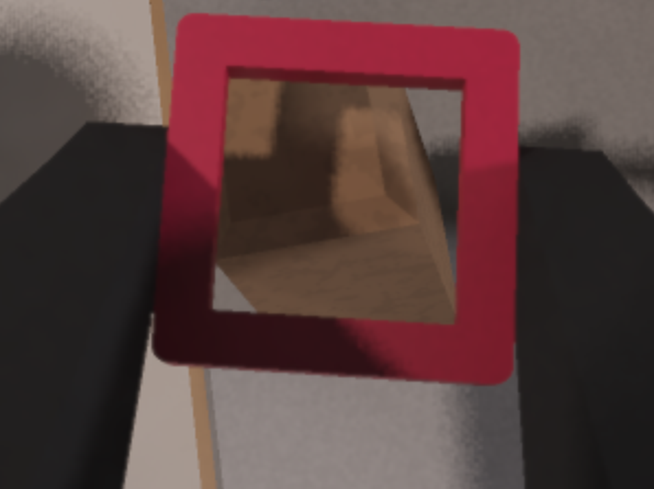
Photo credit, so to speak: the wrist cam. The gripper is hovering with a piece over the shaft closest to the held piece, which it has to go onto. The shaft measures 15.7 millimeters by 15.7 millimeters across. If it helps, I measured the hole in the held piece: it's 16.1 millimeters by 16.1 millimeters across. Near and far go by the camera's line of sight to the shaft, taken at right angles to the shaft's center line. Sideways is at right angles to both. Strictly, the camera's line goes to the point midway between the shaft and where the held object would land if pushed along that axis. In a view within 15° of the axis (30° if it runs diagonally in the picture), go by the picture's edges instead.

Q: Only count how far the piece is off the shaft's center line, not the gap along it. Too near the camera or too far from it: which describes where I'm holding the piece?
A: Too near the camera.
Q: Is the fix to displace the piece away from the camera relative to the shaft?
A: Yes
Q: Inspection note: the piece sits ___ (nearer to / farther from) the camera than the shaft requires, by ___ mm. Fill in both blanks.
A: Nearer to, 9.3 mm
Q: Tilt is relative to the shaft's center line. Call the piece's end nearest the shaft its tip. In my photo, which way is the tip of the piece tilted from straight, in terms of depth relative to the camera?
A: Away from the camera
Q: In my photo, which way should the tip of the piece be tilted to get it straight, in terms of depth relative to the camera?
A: Toward the camera
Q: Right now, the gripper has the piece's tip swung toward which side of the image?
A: Left
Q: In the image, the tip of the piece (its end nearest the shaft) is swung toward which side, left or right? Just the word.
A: left
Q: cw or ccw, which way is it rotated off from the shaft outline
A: cw
